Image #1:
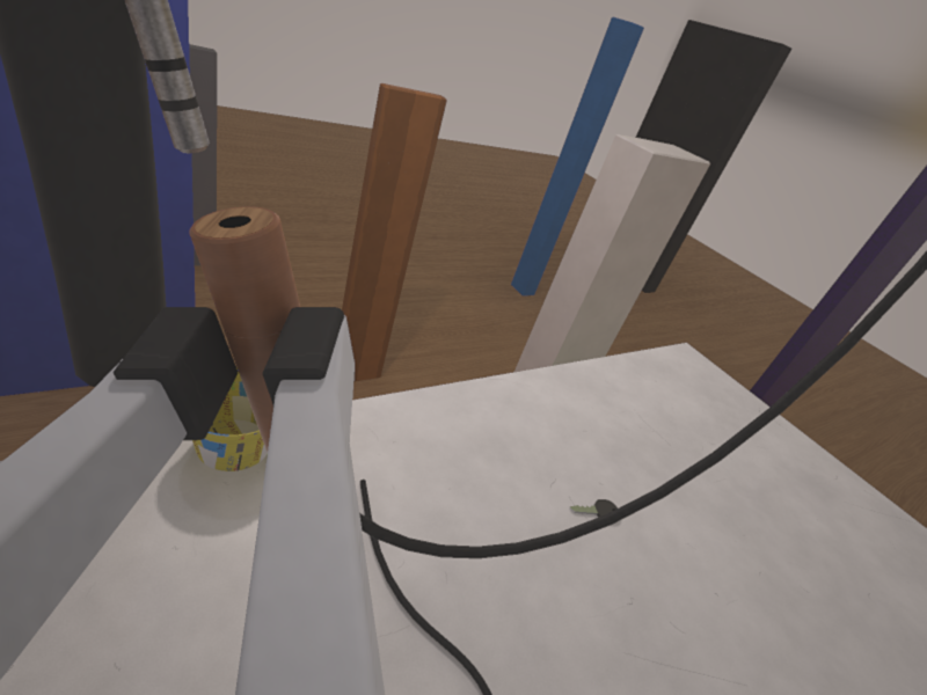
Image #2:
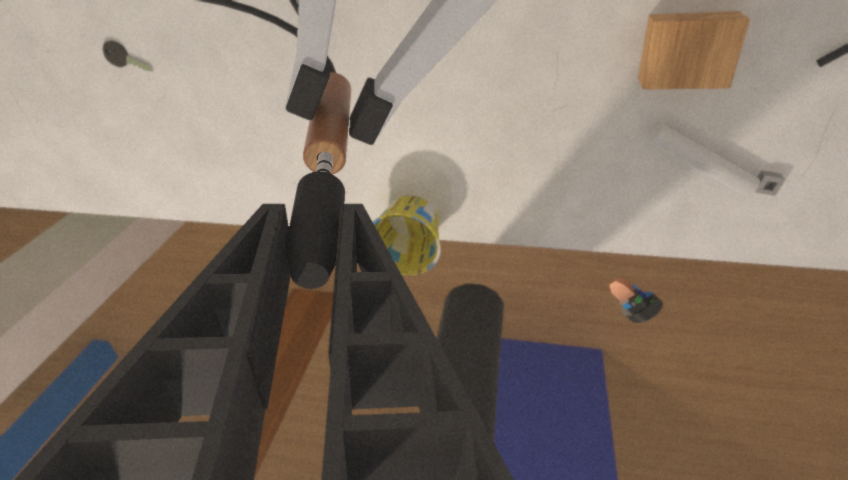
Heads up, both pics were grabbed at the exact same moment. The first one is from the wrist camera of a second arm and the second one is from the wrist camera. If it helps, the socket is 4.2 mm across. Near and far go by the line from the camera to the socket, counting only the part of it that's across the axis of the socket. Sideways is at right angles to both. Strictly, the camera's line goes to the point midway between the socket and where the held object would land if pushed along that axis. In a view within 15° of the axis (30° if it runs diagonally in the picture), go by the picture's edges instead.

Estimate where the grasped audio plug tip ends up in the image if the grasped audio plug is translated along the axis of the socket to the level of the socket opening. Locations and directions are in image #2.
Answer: (329, 132)
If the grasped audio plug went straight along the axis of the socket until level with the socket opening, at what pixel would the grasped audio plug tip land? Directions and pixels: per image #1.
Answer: (224, 249)
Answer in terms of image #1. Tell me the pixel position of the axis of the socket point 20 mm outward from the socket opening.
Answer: (184, 50)
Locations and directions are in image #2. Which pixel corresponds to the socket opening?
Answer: (324, 158)
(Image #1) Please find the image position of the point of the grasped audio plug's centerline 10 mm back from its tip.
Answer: (159, 41)
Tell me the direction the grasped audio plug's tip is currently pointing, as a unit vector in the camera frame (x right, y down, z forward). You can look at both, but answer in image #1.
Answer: [0.00, 0.79, 0.61]
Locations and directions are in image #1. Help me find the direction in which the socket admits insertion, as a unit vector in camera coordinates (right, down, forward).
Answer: [0.00, 0.79, 0.61]
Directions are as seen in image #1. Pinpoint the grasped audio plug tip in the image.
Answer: (193, 149)
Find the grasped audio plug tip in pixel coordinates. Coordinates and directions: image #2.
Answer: (325, 156)
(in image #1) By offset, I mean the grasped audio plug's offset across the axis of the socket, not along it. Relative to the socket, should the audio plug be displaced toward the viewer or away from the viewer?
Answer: Away from the viewer
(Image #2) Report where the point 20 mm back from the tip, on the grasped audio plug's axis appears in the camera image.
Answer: (318, 208)
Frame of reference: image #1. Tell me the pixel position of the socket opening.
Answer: (234, 222)
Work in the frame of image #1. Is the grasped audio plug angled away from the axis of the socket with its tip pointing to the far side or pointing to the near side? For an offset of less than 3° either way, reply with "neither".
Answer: neither
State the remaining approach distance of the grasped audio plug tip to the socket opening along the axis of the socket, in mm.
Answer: 11.7 mm
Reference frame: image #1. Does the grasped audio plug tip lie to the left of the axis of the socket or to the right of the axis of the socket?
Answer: Left
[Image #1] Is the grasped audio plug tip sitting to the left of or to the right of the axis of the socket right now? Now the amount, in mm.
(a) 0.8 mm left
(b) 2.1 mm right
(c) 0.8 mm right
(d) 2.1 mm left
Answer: d
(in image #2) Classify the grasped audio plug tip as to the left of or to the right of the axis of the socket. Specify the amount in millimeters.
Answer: 0.3 mm right
